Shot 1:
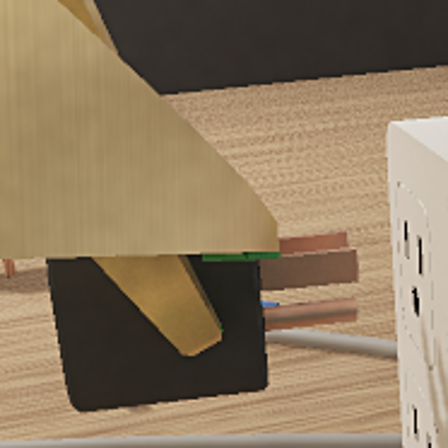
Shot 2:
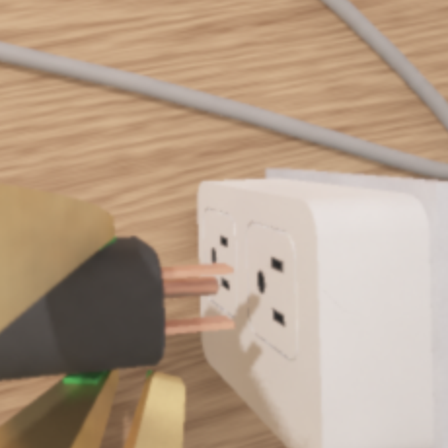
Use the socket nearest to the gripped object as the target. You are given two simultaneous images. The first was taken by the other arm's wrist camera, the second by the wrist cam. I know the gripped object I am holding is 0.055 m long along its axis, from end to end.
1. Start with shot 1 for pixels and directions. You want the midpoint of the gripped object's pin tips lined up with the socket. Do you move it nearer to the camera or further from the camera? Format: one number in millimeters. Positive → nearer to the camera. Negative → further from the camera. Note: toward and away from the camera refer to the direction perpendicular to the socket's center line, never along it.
0.1
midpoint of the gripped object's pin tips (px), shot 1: (355, 280)
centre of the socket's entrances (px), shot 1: (414, 272)
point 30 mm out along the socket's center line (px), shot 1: (261, 289)
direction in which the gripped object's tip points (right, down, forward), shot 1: [0.99, -0.11, 0.11]
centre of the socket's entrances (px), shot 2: (269, 286)
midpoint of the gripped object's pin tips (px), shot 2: (223, 290)
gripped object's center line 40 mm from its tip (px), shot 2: (58, 303)
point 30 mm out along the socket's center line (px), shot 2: (151, 296)
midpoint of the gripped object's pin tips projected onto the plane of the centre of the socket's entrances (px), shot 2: (269, 286)
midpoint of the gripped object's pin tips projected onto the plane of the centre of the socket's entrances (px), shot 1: (414, 273)

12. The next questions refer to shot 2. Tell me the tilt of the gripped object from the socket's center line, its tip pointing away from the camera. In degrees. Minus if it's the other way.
0.1
